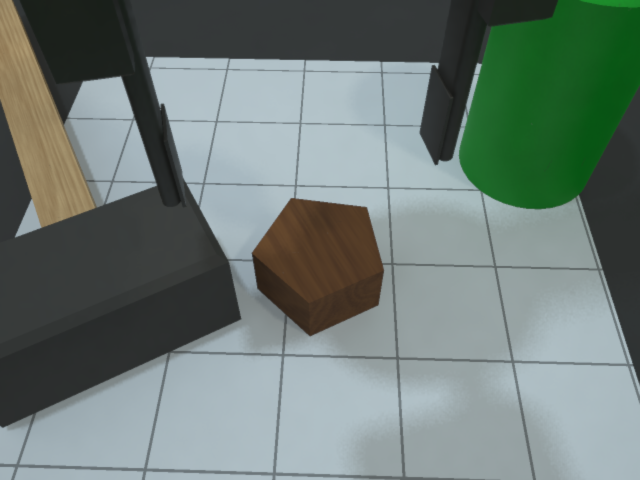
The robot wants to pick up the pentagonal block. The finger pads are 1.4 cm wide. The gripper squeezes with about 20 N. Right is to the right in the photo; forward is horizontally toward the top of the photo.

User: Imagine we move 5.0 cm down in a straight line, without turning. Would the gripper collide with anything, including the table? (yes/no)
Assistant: yes
